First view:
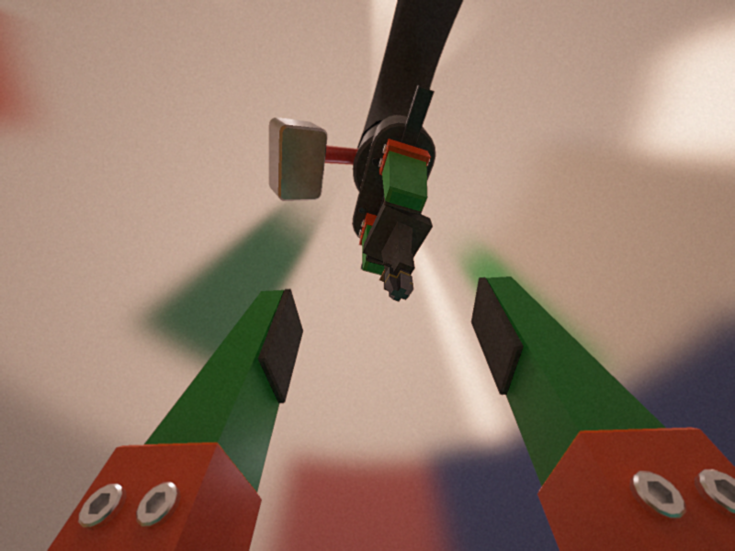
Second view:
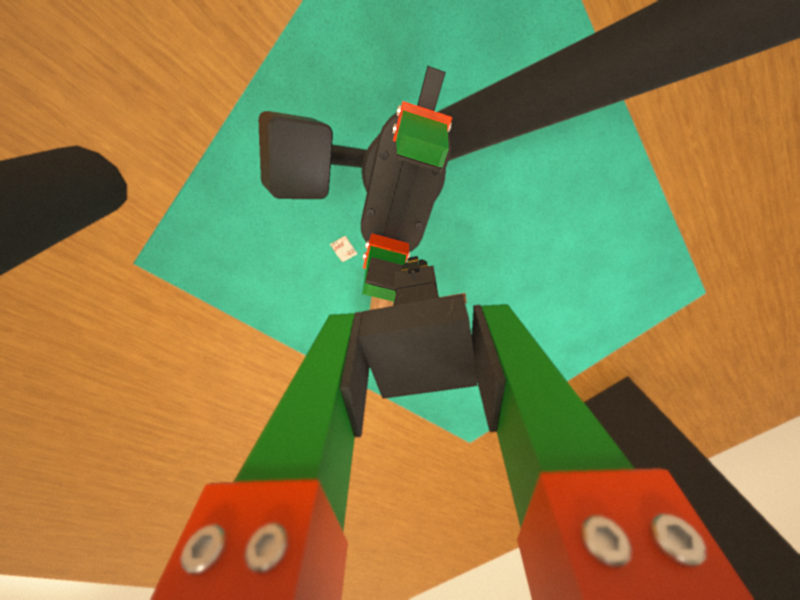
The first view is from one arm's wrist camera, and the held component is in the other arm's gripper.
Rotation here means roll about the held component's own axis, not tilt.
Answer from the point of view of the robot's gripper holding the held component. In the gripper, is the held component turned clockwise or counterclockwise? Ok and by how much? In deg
Counterclockwise, 8°
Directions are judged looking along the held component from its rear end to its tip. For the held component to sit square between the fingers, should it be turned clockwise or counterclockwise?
Clockwise
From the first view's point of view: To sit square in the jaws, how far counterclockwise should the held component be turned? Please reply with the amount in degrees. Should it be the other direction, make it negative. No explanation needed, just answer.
8
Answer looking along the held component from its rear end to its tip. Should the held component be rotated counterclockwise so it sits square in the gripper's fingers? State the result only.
No
